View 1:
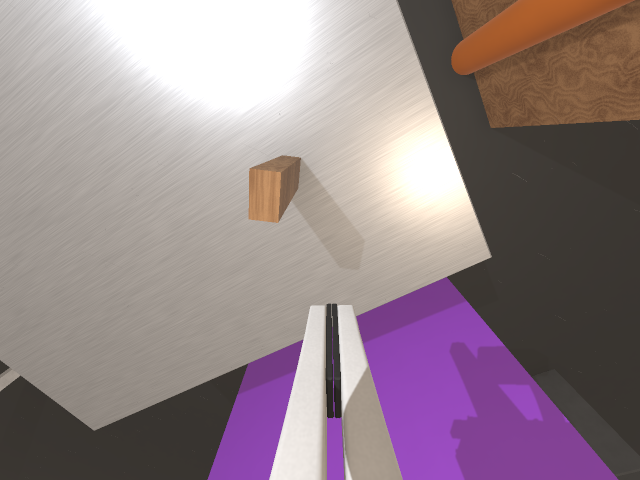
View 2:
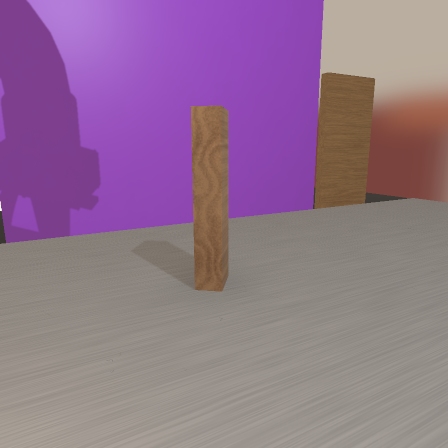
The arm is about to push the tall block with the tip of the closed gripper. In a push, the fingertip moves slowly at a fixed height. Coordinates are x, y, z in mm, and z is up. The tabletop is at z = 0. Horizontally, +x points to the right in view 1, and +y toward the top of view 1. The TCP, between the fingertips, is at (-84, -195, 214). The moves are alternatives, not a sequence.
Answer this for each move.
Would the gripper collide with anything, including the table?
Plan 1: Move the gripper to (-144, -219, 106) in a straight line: No.
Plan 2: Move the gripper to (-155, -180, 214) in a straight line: No.
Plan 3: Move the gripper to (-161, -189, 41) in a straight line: Yes.
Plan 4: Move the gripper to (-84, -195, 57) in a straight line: No.
